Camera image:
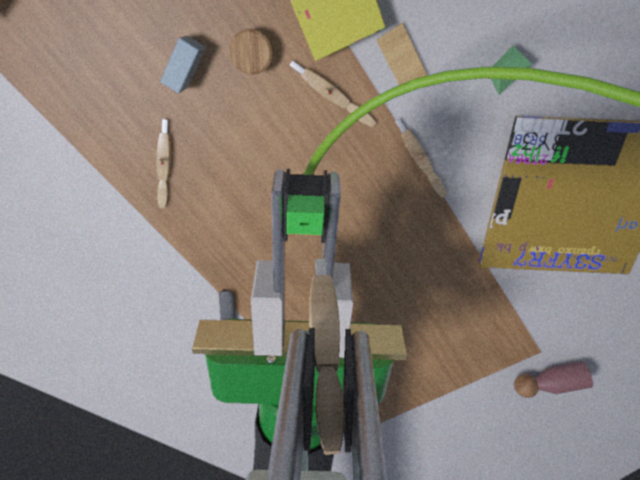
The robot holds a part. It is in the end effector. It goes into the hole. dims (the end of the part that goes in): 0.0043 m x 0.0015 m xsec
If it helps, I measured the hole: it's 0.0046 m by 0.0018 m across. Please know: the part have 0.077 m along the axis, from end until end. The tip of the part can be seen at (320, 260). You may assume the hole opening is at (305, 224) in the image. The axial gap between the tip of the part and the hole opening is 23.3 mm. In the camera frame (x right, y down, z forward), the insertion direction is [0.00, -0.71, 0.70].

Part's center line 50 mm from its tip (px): (327, 366)
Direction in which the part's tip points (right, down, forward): [-0.03, -0.64, 0.77]
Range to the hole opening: 19.5 cm
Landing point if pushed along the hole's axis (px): (320, 221)
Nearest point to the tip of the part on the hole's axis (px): (303, 263)
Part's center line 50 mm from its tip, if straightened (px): (321, 375)
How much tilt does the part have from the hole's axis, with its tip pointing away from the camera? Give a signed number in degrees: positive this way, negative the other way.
5.8
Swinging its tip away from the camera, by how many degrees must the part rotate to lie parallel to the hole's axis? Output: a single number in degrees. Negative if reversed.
-5.8
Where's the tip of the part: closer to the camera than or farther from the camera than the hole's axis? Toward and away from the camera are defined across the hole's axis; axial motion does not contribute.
Closer
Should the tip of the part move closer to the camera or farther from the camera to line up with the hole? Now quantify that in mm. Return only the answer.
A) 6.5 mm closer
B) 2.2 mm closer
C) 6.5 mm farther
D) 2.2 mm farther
D
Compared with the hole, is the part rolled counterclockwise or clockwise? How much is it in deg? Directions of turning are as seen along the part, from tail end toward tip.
Can't tell exactly from this view: probably between 7.0° clockwise and 26.0° counterclockwise. I'd look again from closer, or from another side.
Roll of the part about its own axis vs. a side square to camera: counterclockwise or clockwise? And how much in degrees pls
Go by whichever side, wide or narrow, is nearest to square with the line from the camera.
Hard to tell from this view: somewhere between 27.0° clockwise and 6.0° counterclockwise. A closer look or another angle would help.
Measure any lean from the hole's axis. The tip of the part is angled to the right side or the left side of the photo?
It is angled to the left side.
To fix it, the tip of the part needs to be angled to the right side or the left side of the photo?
It needs to be angled to the right side.
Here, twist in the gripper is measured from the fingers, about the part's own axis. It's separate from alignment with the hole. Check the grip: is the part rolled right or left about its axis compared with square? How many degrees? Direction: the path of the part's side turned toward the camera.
Unclear from this view: probably between 24.0° left and 9.0° right. A closer look or another angle would help.
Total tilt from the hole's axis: 6.2°
